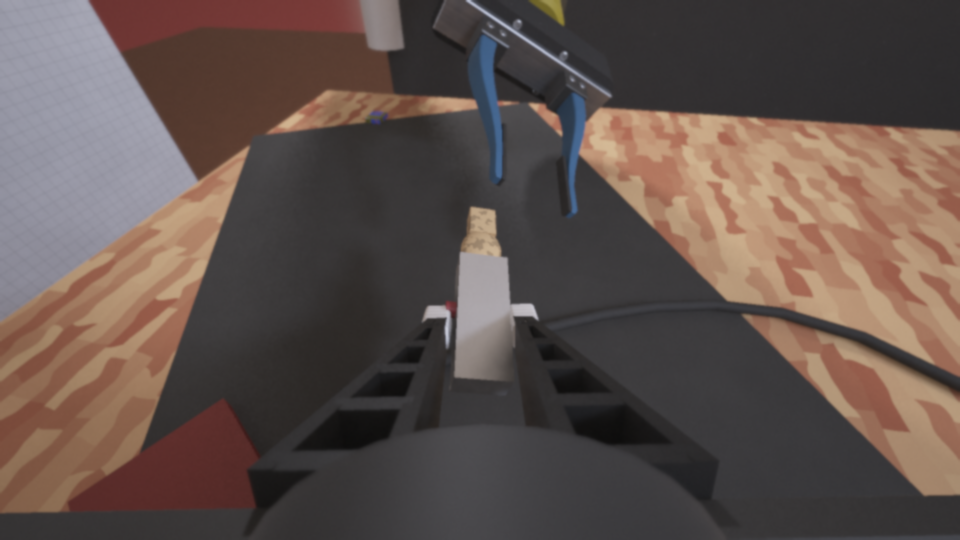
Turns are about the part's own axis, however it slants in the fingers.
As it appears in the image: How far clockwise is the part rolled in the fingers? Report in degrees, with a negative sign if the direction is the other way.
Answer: 11.4
